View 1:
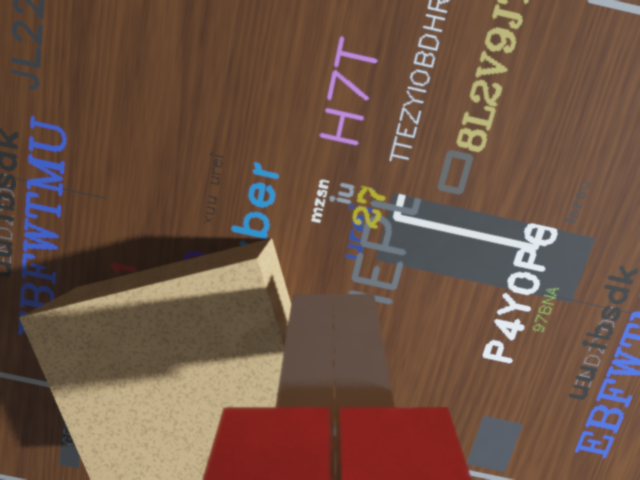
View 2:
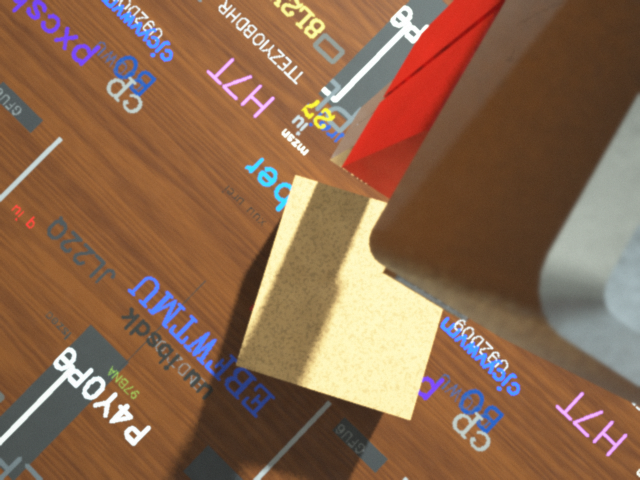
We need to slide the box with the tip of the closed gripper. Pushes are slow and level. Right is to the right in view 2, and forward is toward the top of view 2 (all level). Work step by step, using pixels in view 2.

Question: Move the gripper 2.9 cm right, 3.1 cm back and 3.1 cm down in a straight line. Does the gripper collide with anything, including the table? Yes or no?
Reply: Path of the gripper's tip: (363, 147) to (412, 223)
Height above the table: 3.6 cm to 0.5 cm
After 1.2 cm, a finger hits the box at (385, 202).
Answer: Yes
